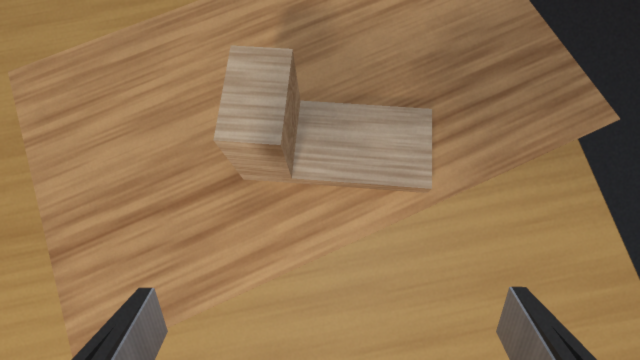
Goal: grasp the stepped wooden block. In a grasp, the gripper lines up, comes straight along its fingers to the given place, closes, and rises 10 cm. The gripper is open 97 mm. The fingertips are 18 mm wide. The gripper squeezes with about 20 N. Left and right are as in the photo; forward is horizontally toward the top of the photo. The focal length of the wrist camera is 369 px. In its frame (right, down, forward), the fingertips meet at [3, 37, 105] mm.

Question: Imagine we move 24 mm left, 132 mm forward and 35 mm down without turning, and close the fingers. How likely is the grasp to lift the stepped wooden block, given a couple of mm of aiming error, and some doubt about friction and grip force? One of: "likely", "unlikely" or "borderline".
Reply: unlikely

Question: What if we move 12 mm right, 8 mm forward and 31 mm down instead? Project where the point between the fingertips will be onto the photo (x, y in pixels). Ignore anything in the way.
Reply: [362, 283]

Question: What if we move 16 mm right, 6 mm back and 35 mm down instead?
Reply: [373, 321]
